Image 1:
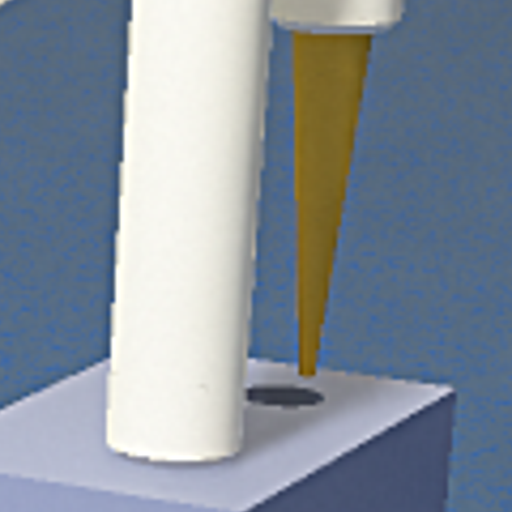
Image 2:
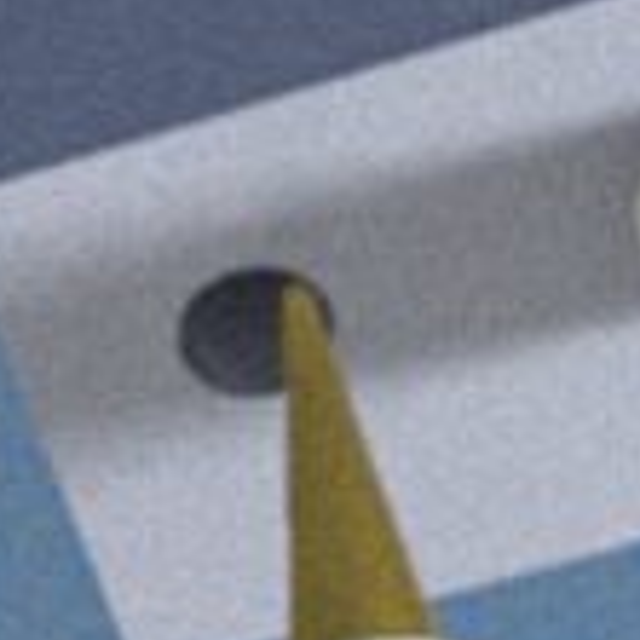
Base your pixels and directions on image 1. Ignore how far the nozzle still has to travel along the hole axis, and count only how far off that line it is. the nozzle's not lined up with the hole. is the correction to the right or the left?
to the left
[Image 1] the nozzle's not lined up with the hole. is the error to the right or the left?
to the right
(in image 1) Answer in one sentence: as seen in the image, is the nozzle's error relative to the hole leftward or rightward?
Its error is rightward.
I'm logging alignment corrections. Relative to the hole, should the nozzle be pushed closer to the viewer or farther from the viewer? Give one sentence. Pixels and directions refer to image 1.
It should be pushed farther from the viewer.
